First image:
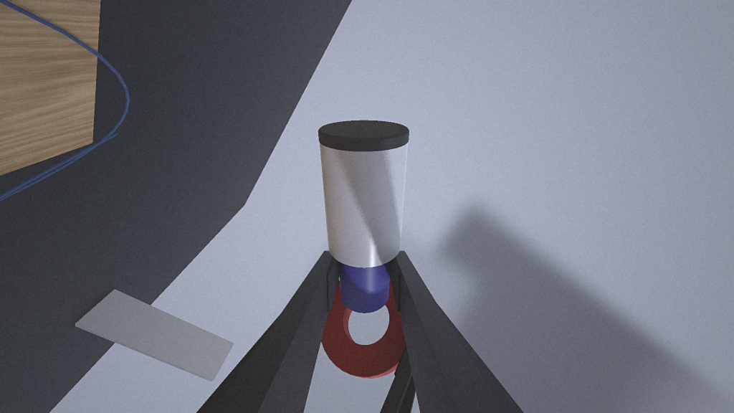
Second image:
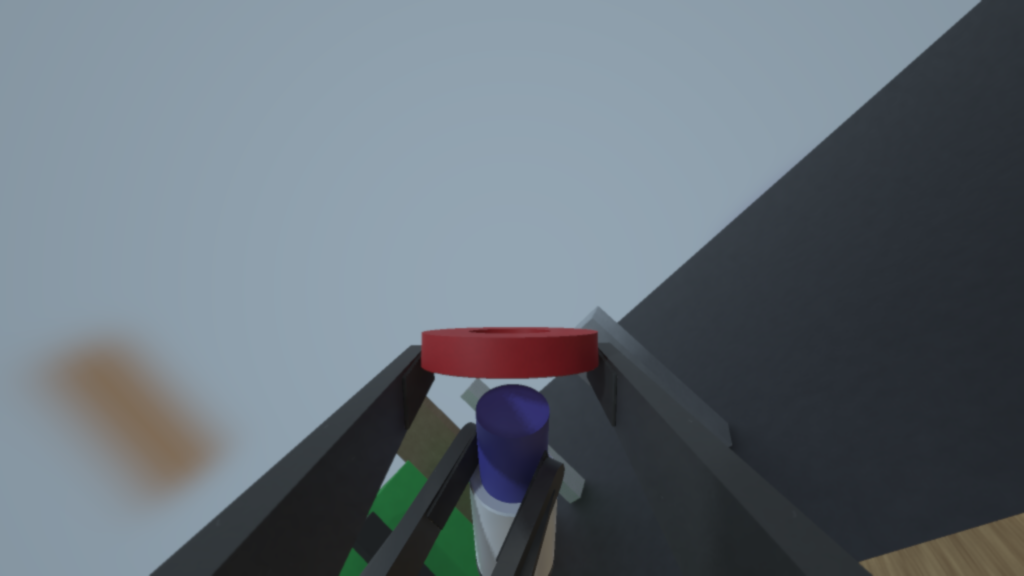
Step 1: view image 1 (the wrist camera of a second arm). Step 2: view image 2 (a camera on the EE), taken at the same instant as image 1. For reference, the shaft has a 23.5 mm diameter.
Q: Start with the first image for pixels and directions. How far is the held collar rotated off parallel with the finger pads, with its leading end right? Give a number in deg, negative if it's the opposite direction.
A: 1
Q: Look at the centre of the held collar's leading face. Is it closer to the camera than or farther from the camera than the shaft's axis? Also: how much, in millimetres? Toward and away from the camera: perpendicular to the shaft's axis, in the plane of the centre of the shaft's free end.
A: 0.1 mm closer
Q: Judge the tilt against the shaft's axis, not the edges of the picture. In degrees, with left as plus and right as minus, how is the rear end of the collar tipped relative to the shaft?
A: -14°
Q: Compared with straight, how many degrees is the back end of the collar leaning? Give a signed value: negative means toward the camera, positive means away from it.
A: +26°
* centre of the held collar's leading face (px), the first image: (365, 318)
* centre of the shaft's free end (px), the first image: (364, 293)
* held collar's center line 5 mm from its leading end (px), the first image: (368, 320)
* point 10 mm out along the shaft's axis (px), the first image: (364, 308)
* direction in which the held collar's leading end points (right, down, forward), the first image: [-0.23, -0.58, -0.78]
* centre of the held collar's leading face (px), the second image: (509, 363)
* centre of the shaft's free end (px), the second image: (512, 408)
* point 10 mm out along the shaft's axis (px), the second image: (511, 383)
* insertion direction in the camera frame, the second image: [0.01, 0.90, 0.43]
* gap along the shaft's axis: 17.6 mm
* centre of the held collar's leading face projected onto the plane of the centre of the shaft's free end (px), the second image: (510, 408)
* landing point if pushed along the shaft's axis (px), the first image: (365, 293)
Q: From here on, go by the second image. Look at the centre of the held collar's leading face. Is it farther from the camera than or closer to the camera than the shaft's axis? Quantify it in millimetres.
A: 0.2 mm farther
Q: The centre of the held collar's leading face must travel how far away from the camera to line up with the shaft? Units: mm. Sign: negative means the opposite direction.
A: -0.2
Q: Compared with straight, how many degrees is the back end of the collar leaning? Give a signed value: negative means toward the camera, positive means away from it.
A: +29°
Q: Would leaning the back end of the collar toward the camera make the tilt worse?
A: No
